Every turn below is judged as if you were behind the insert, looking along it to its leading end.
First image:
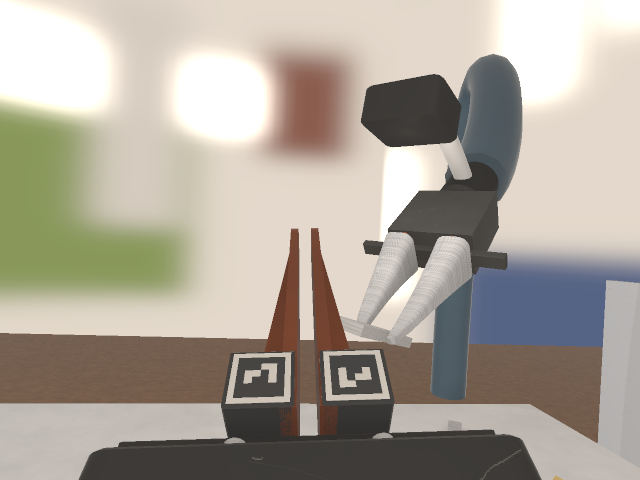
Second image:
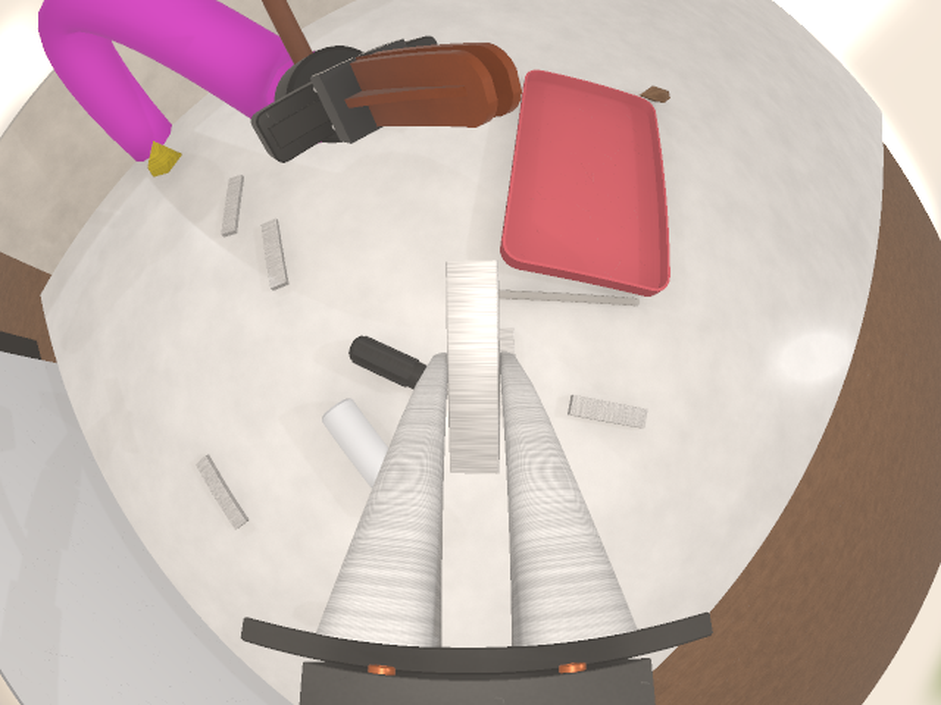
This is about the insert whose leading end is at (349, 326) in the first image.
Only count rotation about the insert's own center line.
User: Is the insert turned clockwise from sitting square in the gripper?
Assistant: No

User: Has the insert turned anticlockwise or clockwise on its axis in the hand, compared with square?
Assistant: Anticlockwise
